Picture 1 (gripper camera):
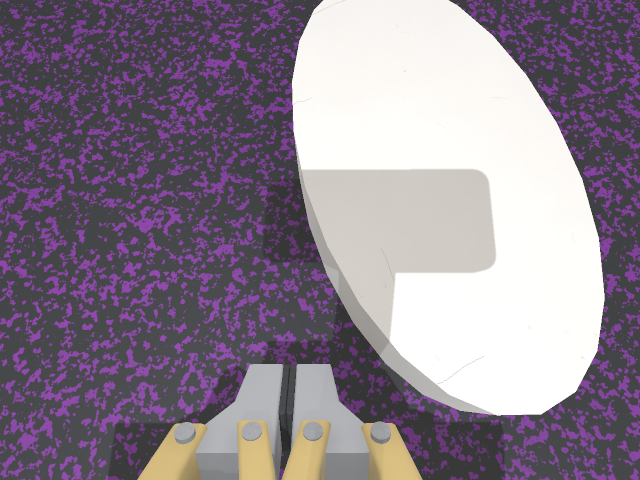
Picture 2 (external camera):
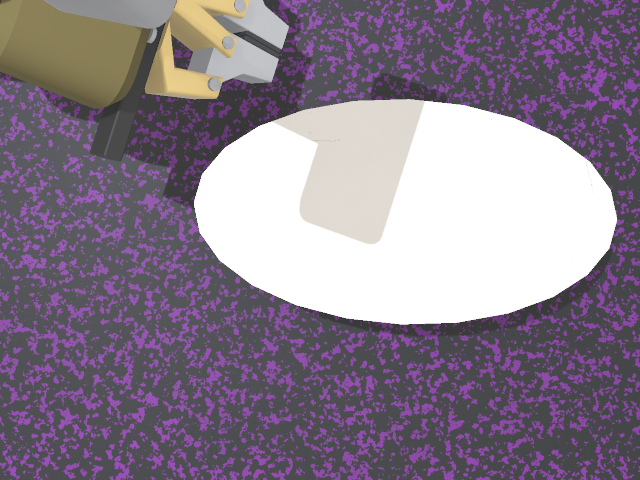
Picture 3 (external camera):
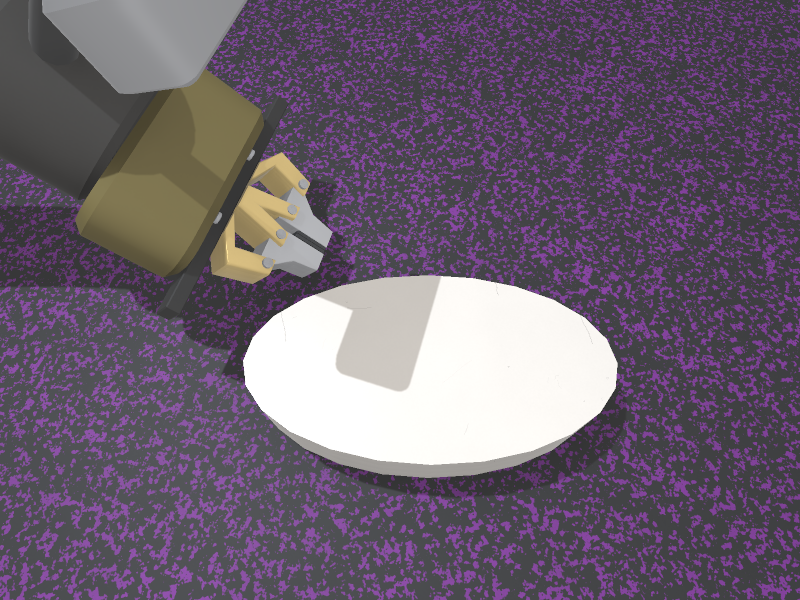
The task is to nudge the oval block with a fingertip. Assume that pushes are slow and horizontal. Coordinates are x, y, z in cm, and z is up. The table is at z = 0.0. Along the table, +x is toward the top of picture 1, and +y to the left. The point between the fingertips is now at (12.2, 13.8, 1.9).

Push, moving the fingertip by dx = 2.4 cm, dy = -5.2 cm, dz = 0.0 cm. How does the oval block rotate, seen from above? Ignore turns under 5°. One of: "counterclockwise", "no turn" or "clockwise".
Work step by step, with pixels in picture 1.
The push goes from (291, 383) to (467, 297).
In picture 1, it goes mostly right.
The center of mass is at (423, 178). Projected to the push's height, it's at (425, 174).
The push's line passes below the center of mass.
Pushing right, below the center of mass, turns it counterclockwise.
Answer: counterclockwise

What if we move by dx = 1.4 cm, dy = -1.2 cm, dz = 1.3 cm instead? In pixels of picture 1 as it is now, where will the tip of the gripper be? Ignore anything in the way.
(334, 327)

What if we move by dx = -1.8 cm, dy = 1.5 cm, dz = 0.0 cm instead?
(233, 456)
